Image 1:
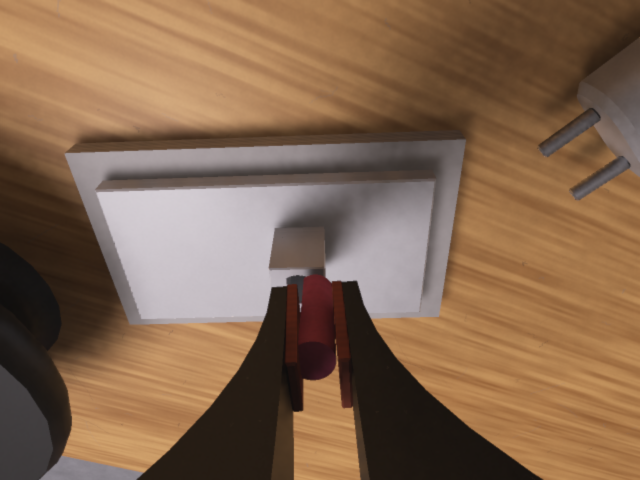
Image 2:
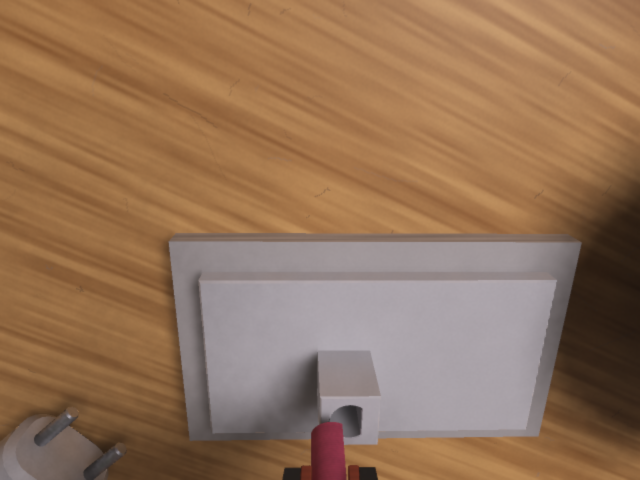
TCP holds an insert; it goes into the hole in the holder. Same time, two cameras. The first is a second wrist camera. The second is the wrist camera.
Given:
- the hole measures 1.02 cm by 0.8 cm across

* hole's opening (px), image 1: (298, 289)
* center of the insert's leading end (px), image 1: (315, 290)
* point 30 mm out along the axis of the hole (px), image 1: (292, 377)
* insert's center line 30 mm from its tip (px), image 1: (312, 359)
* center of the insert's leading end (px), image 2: (330, 434)
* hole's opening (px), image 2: (349, 422)
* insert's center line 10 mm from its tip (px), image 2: (332, 473)
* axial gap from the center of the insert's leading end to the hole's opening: 2.4 mm
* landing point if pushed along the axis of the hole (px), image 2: (330, 427)
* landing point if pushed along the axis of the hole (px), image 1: (315, 285)
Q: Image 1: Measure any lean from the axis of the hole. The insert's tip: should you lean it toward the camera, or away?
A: toward
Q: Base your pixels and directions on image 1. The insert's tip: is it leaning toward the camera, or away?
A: away
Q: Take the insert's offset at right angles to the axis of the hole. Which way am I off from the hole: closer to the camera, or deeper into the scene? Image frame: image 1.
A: Closer to the camera.
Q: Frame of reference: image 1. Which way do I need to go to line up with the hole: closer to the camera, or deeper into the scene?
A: Deeper into the scene.
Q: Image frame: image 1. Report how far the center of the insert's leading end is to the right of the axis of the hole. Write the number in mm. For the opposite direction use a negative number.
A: 4.7
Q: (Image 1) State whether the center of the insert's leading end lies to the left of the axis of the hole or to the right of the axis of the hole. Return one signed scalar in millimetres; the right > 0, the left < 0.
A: 4.7
